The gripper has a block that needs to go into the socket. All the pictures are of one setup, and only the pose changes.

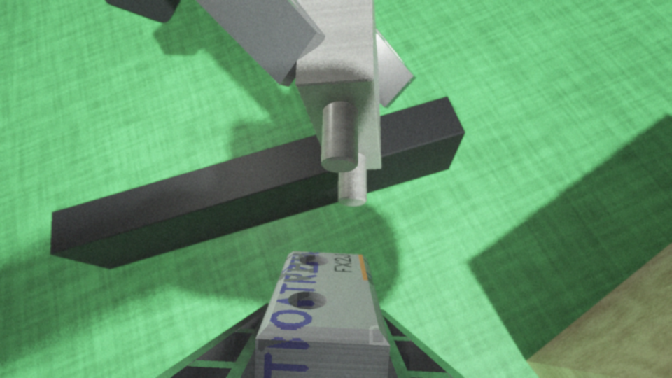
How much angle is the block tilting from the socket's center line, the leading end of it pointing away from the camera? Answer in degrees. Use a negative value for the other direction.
-28

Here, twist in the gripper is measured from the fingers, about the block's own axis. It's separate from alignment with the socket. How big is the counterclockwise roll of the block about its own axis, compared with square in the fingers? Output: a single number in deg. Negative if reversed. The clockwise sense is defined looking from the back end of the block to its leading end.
+27

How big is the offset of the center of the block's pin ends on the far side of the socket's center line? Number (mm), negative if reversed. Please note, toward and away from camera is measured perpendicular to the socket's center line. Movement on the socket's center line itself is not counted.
+0.3

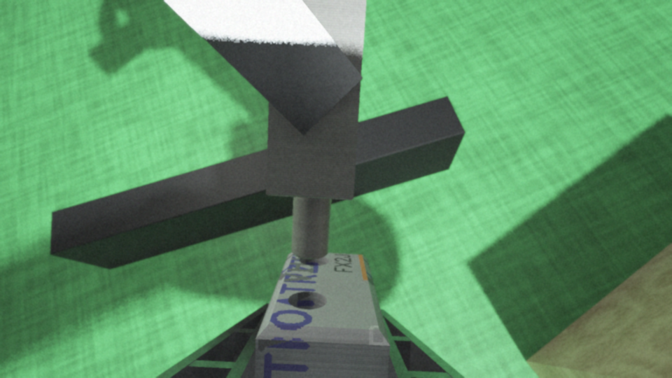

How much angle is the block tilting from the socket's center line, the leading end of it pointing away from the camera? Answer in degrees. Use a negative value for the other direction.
0

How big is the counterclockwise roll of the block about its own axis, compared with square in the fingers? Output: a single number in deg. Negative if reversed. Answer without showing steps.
0

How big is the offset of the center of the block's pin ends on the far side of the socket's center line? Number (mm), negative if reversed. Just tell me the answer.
0.0

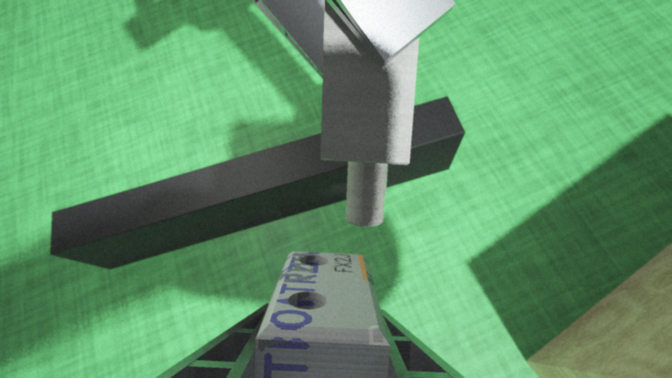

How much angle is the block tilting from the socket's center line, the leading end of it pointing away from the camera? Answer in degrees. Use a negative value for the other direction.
+3

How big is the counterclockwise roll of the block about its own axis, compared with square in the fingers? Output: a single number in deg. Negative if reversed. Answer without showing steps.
-9

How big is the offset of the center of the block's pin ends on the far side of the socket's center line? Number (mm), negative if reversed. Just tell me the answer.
+0.7

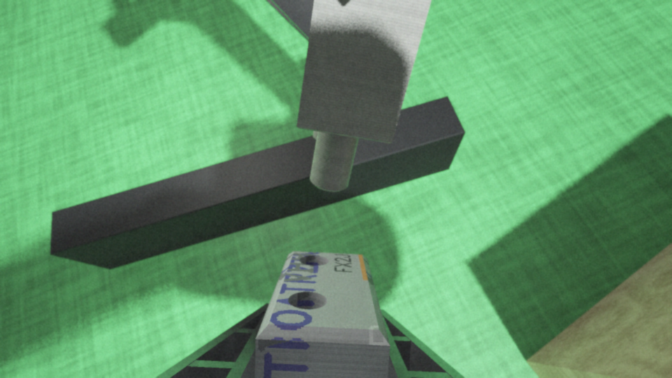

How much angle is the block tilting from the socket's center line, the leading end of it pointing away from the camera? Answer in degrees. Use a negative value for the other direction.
+19

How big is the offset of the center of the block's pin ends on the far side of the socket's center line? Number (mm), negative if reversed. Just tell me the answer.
-2.4

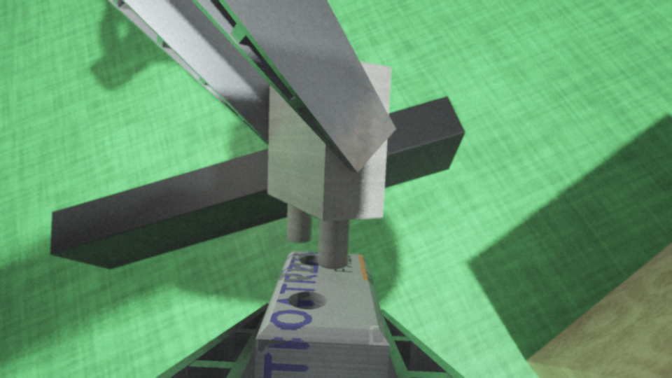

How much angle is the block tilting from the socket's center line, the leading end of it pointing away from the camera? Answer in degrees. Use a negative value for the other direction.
-2

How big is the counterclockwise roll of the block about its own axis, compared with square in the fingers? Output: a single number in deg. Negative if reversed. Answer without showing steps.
0

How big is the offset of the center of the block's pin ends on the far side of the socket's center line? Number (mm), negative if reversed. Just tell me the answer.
+15.8

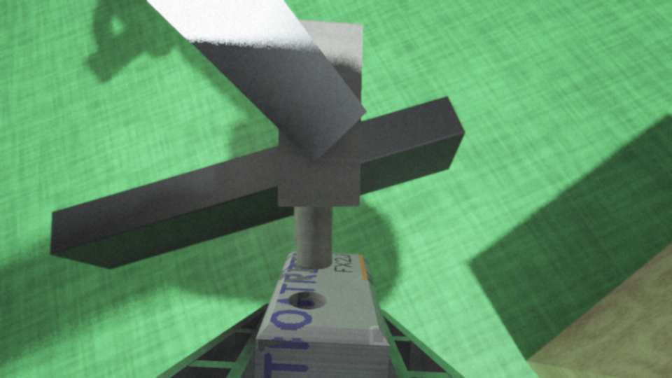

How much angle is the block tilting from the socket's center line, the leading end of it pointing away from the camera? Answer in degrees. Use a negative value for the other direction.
-7

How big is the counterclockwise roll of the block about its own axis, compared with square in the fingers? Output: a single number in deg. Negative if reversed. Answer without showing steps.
0

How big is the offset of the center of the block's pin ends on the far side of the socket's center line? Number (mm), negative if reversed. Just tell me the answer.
+2.2

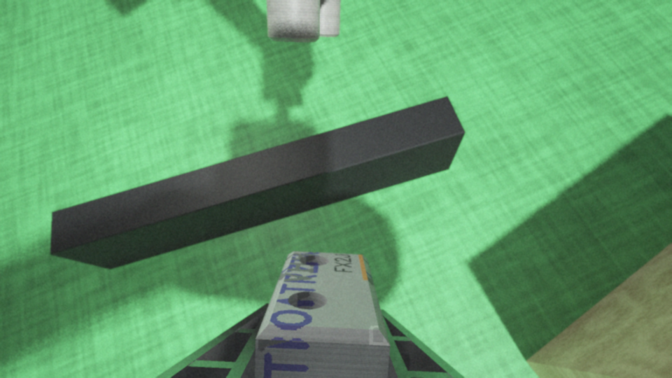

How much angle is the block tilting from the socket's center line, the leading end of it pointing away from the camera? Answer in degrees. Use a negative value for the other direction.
+16

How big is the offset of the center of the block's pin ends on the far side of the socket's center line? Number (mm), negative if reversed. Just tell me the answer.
-18.3
